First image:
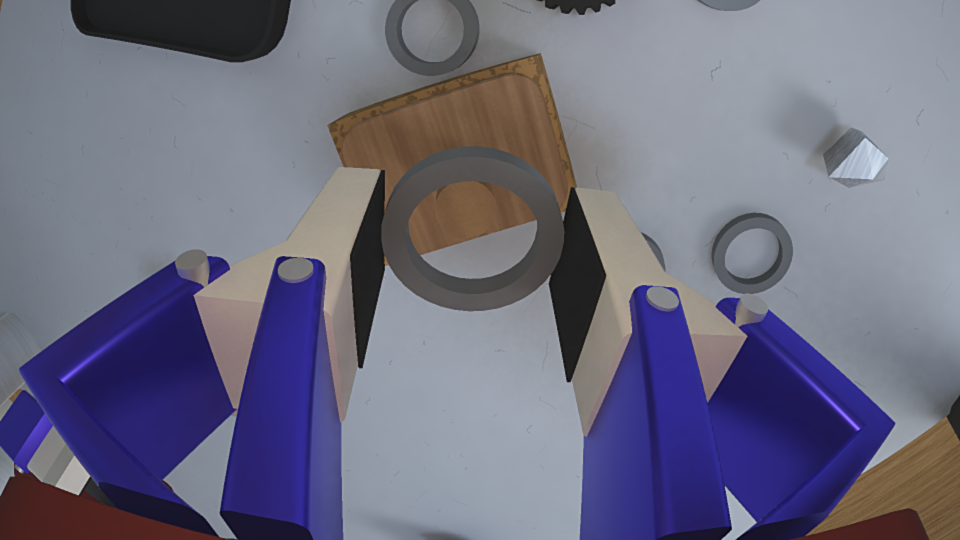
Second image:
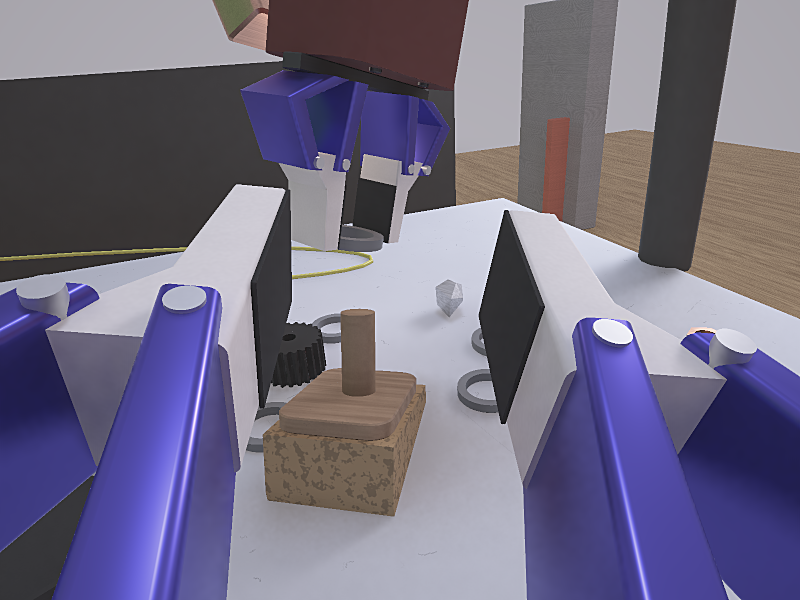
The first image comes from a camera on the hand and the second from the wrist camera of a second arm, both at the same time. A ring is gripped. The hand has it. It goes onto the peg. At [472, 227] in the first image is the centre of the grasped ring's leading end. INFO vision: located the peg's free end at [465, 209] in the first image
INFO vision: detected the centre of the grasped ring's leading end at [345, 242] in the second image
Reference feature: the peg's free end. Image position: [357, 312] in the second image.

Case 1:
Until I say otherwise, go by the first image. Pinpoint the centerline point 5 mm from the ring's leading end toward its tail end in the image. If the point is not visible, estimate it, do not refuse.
[472, 241]
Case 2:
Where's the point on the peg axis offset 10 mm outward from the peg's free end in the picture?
[466, 222]
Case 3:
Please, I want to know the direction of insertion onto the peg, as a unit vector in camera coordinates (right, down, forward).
[-0.04, -0.43, 0.90]
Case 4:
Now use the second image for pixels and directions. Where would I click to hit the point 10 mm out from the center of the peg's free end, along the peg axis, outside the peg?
[357, 291]
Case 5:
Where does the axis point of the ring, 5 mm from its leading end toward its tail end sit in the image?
[346, 232]
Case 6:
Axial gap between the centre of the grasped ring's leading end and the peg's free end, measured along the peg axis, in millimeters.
32.9 mm
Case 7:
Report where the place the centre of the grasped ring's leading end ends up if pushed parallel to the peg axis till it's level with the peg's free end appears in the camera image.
[346, 310]
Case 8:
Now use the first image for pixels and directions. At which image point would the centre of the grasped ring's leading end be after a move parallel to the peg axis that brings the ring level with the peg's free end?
[469, 184]
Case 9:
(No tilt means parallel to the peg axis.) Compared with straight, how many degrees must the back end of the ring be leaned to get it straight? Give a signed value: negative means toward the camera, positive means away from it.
-11°
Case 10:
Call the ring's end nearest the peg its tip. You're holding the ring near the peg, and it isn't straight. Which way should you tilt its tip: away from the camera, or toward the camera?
away
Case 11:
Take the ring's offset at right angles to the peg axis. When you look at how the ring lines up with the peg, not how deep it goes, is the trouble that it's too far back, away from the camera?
No
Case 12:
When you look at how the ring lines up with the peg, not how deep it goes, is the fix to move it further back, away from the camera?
Yes
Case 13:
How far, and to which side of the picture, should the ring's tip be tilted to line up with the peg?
2° to the left
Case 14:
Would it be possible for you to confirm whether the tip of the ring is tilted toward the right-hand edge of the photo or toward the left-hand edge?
It is tilted toward the right-hand edge.
